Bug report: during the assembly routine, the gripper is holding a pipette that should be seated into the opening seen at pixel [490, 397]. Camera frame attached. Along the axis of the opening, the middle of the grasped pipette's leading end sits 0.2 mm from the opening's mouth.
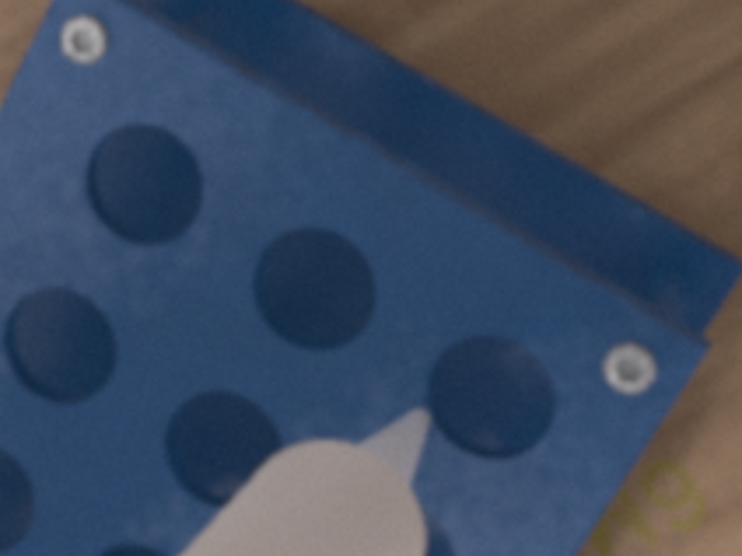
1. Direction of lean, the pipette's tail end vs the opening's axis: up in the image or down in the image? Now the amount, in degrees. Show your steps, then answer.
Tip at [419, 418]
30 mm back along its center line: [345, 514]
If it were straight, that would be at [345, 514]
The difference has a component of 0.0 px down in the image
At about 10.15 px/mm, that's 0.0 / 10.15 = 0.0 mm
Its tail end leans asin(0.0 / 30) = 0° that way
Answer: 0°
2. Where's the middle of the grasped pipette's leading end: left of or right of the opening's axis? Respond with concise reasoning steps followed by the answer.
Tip at [419, 418], opening at [490, 397]
Gap along the axis ≈ 0.2 mm
Pushed straight in, it lands at [420, 418]
Its miss has a component of 69.6 px left
Scale that way ≈ 9.62 px/mm
Offset = 69.6 / 9.62 = 7.2 mm
Answer: Left
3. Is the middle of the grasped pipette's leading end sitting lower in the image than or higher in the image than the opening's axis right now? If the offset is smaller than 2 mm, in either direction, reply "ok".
Lower
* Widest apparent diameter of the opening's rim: 133 px
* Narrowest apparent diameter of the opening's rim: 121 px
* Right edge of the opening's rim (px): [555, 405]
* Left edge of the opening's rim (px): [426, 390]
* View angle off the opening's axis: 21°
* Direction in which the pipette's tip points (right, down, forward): [0.37, -0.21, 0.91]
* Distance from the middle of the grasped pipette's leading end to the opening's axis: 7.9 mm
